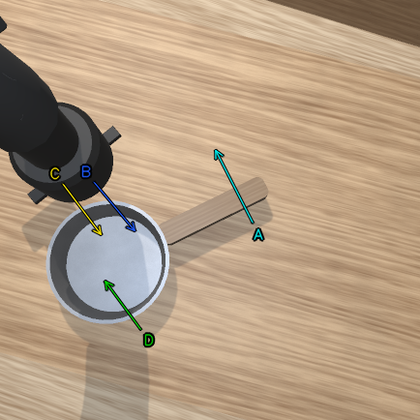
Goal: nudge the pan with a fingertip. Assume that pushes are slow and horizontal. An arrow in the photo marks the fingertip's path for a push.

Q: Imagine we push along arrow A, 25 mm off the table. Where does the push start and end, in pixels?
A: From [252, 222] to [215, 150]

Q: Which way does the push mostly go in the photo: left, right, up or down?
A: up

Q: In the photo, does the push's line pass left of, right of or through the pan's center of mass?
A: Right of it

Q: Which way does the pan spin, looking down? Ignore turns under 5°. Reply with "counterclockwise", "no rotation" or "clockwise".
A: counterclockwise
